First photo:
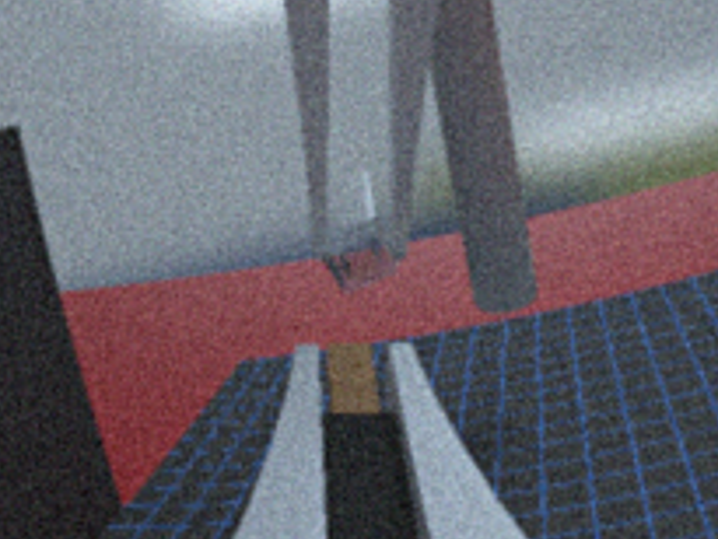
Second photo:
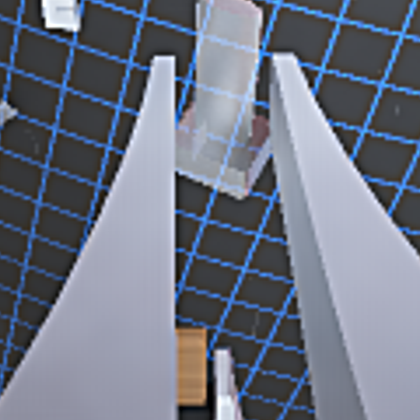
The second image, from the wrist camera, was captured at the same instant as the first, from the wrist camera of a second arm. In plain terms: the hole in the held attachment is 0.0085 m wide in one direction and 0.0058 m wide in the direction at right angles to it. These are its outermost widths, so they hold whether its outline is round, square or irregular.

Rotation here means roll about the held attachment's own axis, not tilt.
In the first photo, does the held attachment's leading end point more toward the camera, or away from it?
toward
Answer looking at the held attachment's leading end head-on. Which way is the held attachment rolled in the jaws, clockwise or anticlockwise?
anticlockwise
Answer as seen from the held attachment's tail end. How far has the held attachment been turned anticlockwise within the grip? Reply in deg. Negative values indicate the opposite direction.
-28
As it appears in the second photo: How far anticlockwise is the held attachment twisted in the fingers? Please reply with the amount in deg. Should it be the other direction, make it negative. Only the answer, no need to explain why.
-28
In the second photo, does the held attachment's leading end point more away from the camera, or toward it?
away
